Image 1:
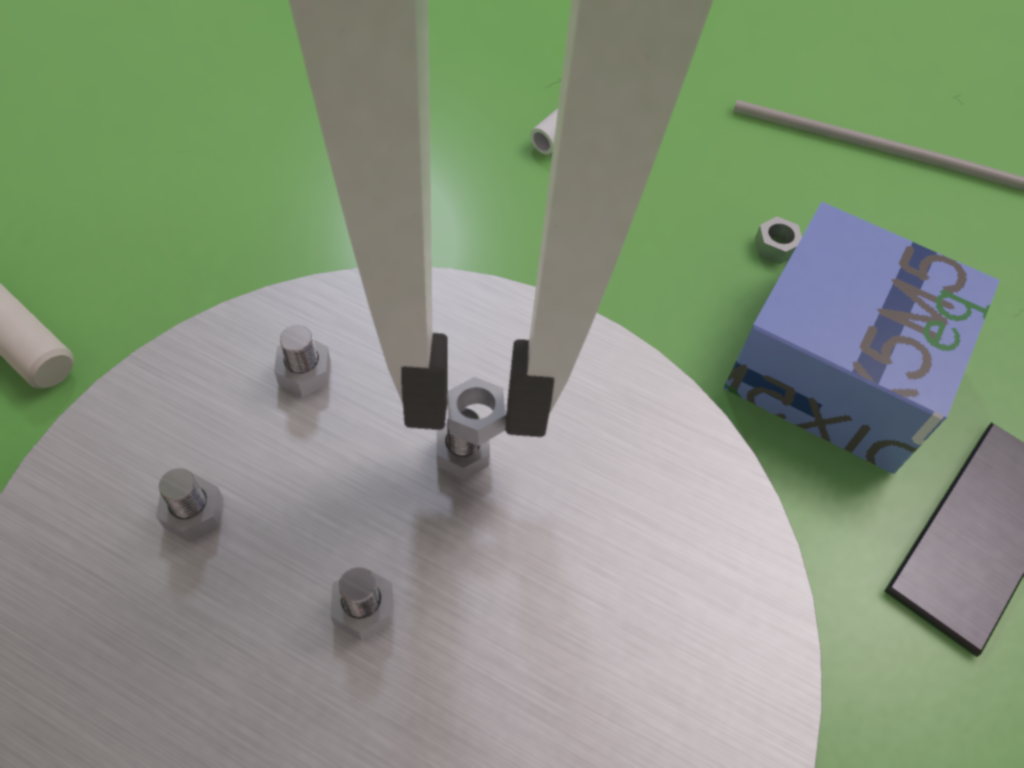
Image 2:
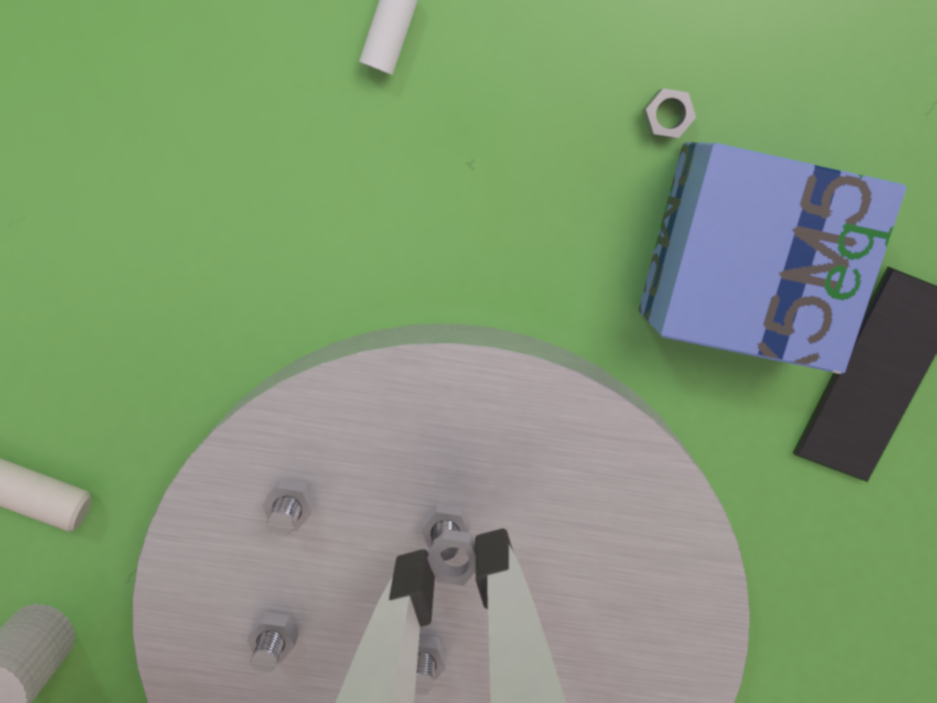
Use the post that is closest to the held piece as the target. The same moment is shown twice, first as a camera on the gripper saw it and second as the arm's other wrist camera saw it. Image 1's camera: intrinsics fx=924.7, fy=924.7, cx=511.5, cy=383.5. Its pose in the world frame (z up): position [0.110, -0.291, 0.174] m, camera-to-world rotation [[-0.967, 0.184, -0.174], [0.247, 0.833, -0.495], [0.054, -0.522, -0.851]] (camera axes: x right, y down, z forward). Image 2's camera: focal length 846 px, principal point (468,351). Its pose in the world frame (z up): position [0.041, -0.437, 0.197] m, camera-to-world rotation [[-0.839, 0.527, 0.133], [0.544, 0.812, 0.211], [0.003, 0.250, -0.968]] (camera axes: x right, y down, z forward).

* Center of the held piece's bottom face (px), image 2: (455,551)
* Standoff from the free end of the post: 1.6 mm
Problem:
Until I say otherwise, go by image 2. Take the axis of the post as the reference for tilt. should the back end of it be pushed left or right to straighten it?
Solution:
right
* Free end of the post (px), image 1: (463,421)
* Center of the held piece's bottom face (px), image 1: (476,419)
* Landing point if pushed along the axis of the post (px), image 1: (476,424)
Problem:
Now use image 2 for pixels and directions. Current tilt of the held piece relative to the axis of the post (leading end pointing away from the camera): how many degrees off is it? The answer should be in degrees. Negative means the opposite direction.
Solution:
3
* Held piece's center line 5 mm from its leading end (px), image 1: (476,403)
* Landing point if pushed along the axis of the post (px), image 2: (455,548)
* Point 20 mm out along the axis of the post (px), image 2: (442,599)
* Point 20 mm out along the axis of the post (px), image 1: (464,358)
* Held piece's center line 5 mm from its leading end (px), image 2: (453,562)
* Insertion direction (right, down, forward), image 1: [-0.05, 0.52, 0.85]
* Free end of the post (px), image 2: (444,549)
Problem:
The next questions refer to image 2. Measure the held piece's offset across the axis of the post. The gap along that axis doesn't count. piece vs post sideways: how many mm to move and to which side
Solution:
2.4 mm, left
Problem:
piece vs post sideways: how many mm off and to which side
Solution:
2.4 mm, right
